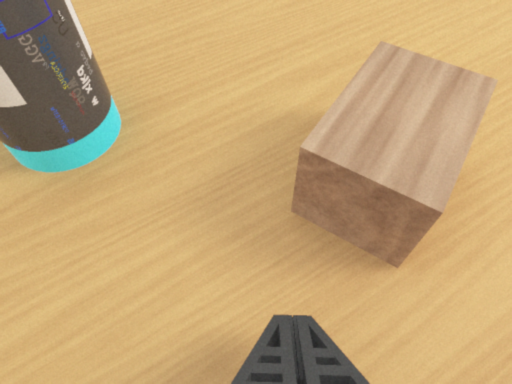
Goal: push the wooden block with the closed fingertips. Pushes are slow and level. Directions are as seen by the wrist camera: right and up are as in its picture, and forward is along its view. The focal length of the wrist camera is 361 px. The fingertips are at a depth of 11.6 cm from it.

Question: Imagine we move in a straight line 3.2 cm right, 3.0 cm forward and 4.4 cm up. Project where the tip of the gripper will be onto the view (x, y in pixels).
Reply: [363, 189]

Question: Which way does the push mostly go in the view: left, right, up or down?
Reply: up

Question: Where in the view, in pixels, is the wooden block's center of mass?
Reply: [389, 149]

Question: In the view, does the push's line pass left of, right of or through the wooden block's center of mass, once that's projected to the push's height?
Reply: Through it

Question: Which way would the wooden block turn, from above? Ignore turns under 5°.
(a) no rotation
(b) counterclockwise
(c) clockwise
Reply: a

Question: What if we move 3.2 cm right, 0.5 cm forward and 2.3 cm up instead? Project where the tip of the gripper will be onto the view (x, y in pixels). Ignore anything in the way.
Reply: [386, 252]

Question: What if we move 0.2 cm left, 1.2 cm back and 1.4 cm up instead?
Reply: [289, 291]

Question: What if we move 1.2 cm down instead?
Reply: [291, 364]

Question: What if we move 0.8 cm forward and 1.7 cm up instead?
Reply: [289, 269]
